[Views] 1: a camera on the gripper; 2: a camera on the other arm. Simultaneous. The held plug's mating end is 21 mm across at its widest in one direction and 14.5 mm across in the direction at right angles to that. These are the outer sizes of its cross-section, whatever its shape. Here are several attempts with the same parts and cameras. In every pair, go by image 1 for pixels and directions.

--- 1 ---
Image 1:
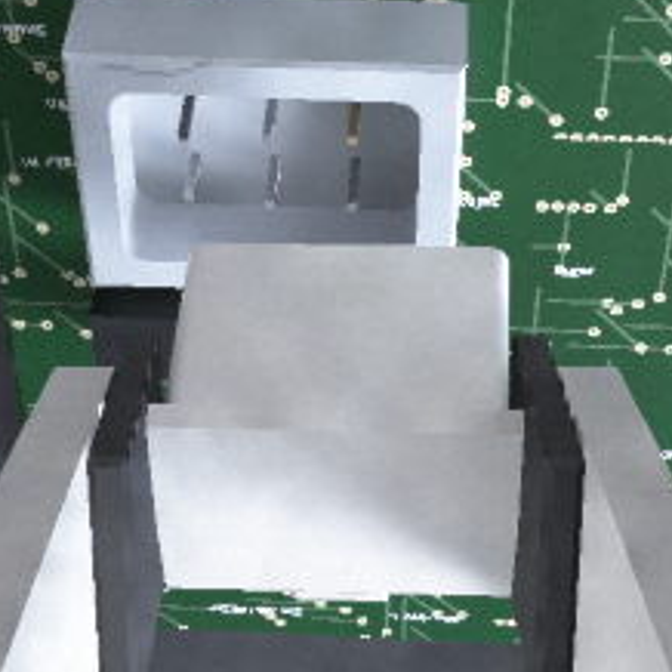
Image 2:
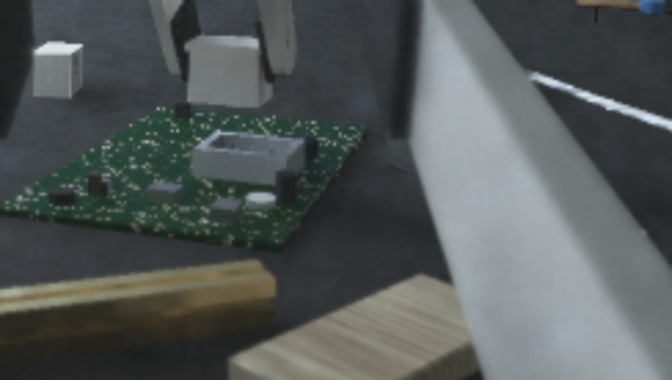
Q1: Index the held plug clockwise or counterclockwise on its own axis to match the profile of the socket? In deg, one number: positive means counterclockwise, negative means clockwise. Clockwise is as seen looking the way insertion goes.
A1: -2
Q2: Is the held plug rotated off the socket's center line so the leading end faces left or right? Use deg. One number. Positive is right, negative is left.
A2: 0
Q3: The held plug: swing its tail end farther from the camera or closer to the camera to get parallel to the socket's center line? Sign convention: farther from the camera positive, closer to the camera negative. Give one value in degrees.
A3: 0
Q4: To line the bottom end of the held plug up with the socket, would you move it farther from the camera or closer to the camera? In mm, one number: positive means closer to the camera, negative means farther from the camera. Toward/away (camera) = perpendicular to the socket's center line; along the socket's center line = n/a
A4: 1.7
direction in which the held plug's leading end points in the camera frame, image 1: [0.06, -0.74, 0.67]

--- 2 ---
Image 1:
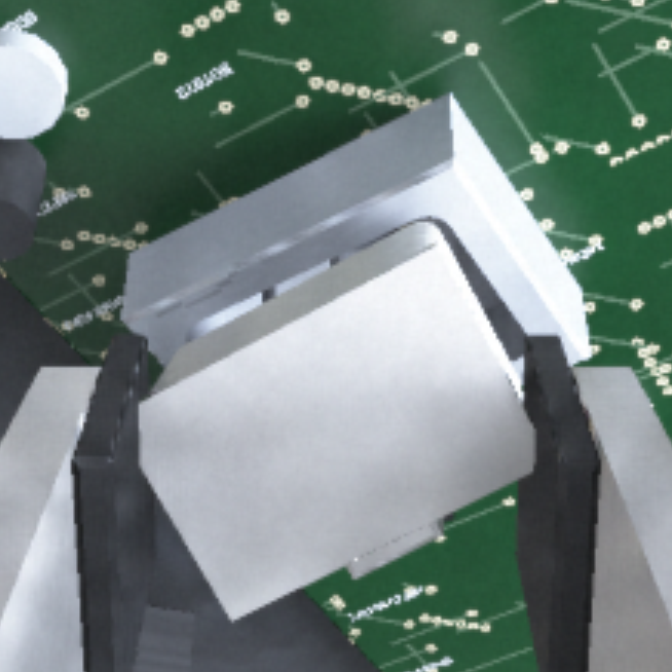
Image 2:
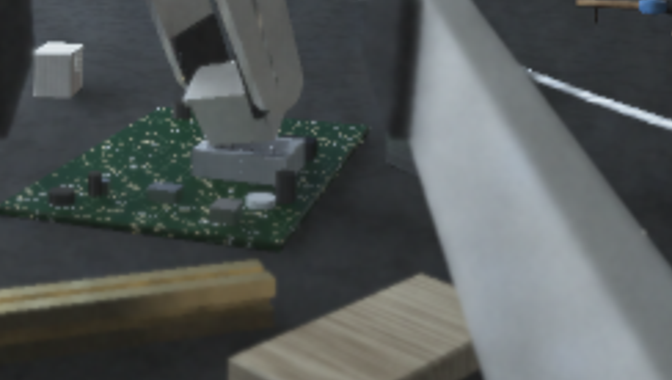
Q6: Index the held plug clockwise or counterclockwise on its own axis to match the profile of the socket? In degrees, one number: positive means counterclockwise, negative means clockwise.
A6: 2
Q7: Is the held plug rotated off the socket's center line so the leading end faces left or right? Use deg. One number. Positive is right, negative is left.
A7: 3
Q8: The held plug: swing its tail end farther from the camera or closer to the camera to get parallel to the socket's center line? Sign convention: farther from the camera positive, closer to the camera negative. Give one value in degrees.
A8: 29
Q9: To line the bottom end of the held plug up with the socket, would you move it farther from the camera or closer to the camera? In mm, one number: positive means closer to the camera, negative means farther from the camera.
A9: -1.7
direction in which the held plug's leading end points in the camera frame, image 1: [0.06, -0.28, 0.96]

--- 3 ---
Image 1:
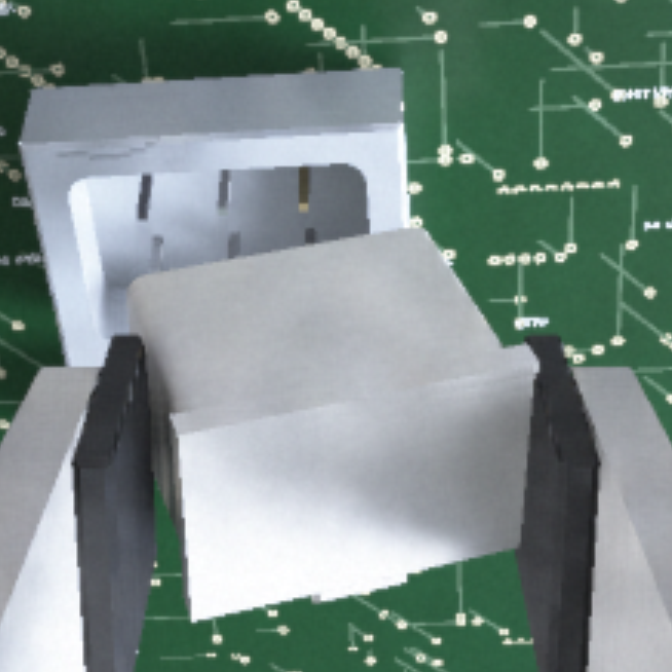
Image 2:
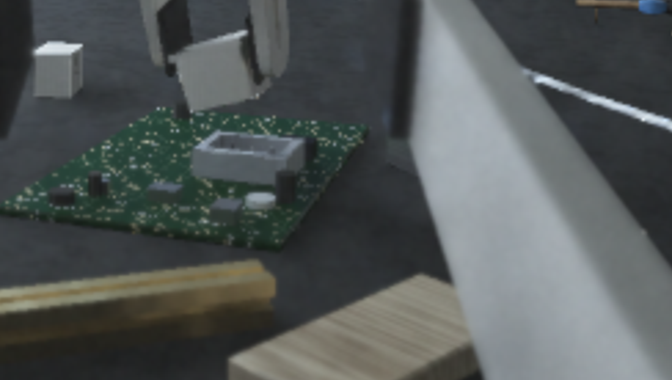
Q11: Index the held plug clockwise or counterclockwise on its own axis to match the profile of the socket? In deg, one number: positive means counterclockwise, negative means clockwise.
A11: 4
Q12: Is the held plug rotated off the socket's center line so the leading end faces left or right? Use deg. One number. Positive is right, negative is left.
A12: -18
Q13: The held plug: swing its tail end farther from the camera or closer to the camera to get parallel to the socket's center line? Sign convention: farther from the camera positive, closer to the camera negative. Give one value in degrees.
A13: 4
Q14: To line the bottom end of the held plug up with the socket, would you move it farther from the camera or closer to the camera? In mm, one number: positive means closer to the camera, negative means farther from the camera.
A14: -3.0
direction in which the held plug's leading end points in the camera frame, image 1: [-0.31, -0.61, 0.73]

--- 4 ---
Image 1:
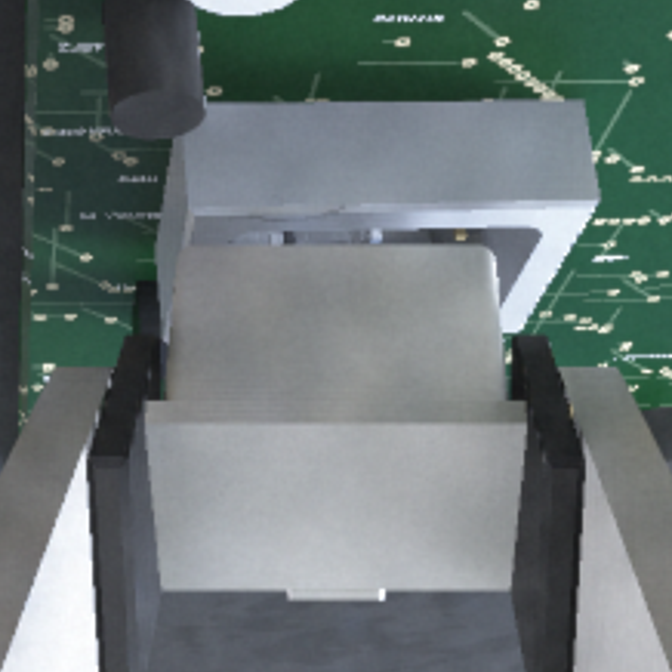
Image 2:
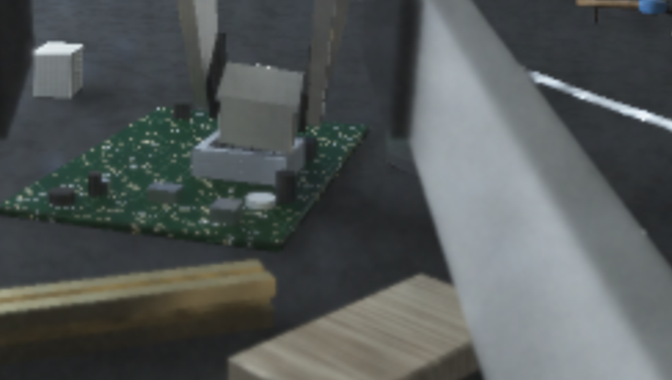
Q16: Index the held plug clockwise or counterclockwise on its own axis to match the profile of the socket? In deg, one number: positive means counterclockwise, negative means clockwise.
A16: -8
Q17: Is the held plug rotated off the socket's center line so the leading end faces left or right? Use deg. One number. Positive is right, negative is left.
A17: 4
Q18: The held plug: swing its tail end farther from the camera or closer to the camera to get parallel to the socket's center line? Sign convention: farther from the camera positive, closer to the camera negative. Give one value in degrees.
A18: 26
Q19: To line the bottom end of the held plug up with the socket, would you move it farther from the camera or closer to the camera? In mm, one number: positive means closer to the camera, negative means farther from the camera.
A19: -2.1
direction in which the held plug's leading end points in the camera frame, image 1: [0.00, -0.71, 0.70]
